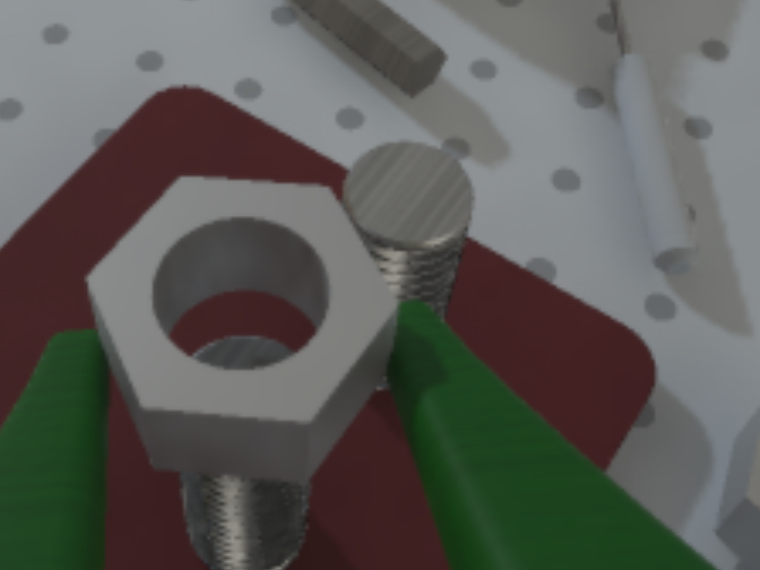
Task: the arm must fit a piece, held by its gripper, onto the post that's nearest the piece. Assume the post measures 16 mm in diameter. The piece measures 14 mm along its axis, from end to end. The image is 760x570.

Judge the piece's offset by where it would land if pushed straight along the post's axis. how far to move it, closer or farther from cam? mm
closer, 1.5 mm
